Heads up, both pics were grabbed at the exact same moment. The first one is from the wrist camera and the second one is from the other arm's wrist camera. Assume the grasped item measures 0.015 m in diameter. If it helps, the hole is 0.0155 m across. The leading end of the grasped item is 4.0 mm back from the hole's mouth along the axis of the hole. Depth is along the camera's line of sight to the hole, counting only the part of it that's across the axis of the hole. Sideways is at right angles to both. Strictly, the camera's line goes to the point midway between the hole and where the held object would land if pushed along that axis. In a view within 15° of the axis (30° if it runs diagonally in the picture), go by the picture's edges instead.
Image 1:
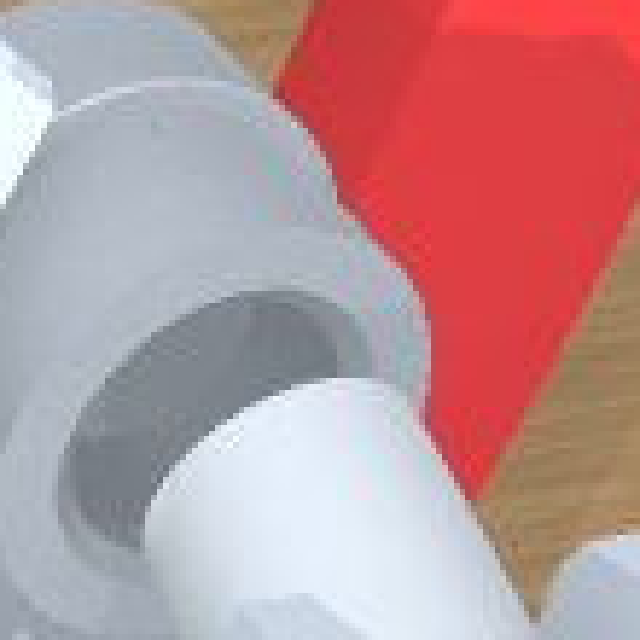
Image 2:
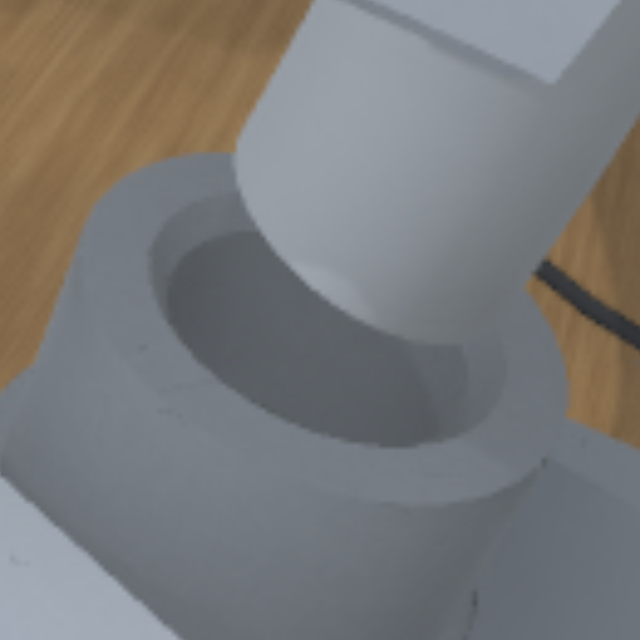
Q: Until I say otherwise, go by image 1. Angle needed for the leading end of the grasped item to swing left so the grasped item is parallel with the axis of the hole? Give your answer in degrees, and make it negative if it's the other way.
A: 7

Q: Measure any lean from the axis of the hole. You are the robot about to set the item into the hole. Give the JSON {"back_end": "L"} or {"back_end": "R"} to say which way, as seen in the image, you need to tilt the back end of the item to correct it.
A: {"back_end": "R"}

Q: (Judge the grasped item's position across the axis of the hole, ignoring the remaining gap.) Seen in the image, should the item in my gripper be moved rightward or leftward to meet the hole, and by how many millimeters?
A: Leftward, 1.2 mm

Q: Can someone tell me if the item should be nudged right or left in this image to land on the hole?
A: It should be nudged left.

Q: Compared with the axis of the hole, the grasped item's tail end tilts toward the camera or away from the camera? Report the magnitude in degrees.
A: 7° away

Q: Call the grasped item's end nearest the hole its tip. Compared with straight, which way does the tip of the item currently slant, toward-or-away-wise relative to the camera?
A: Toward the camera
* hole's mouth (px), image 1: (220, 445)
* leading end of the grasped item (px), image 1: (283, 489)
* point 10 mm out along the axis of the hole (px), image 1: (307, 569)
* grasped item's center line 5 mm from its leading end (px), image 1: (320, 566)
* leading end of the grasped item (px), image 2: (375, 218)
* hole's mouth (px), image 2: (331, 308)
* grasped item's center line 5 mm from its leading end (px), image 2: (430, 131)
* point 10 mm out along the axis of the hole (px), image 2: (411, 116)
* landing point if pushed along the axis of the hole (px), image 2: (343, 292)
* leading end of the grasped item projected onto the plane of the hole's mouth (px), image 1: (248, 442)

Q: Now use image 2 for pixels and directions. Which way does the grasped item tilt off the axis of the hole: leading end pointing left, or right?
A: left

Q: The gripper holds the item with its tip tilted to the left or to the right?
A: The tip is tilted to the left.

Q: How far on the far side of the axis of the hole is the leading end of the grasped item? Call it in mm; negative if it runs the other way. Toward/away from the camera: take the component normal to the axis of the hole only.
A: 1.7
